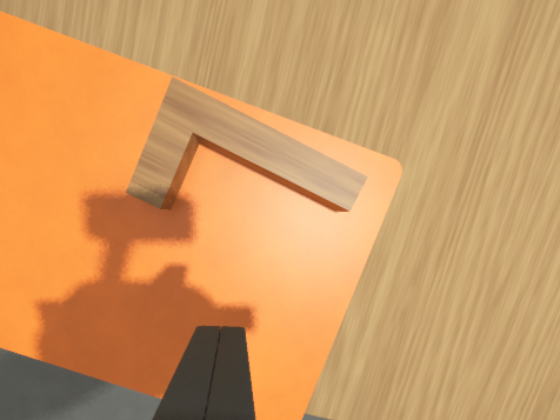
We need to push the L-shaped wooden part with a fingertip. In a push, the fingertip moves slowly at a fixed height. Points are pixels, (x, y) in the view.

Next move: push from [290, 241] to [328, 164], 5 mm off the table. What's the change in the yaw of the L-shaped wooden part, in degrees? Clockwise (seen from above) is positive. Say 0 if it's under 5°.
-16

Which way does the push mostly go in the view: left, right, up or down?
up
